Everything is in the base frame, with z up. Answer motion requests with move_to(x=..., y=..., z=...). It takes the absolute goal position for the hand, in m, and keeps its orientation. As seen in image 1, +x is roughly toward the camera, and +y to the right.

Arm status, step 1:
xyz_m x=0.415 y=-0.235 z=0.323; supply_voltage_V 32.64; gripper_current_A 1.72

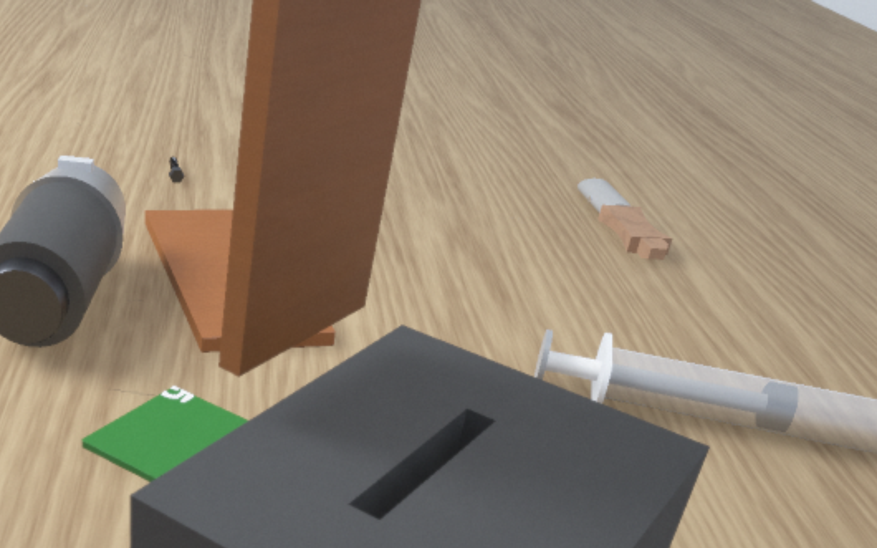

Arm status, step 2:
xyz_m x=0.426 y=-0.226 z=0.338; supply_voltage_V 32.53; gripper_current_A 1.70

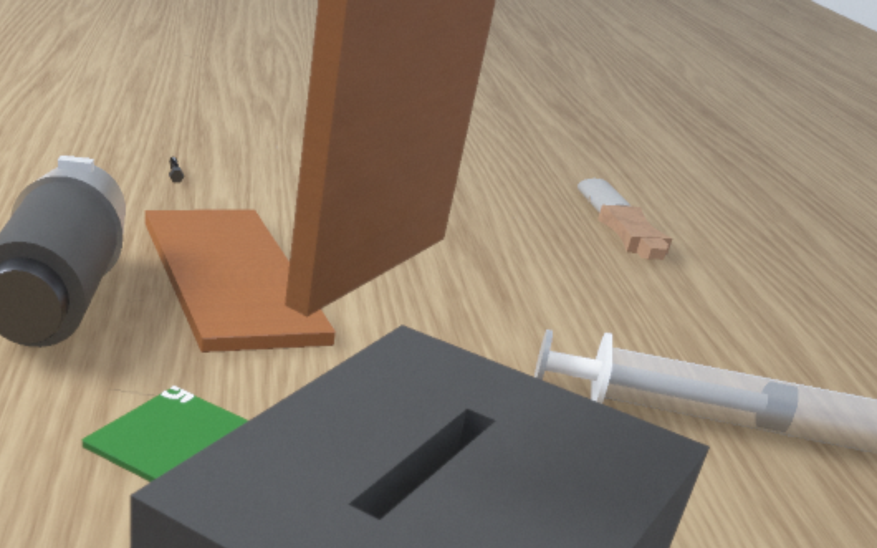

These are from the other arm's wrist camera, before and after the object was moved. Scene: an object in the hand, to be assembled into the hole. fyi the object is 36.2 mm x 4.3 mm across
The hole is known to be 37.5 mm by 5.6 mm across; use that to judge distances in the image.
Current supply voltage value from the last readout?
32.53 V
